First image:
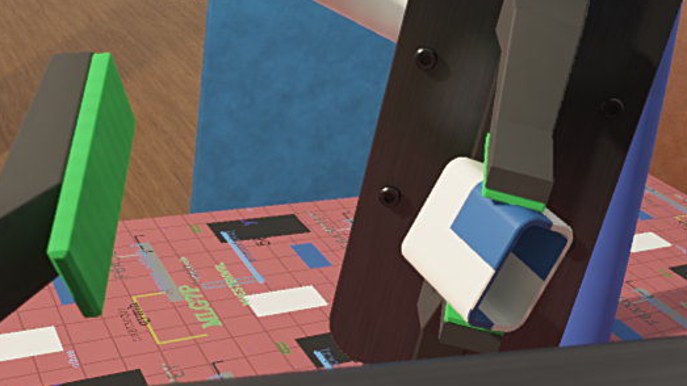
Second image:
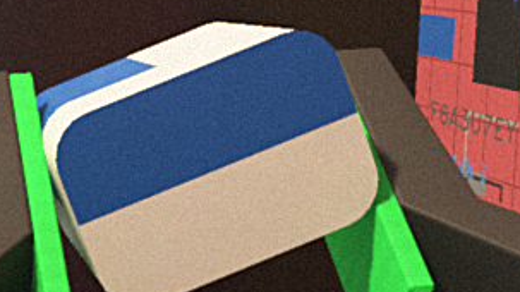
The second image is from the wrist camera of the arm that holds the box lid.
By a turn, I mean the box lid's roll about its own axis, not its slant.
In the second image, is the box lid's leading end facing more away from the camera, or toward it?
away
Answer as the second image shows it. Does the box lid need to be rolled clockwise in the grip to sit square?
yes
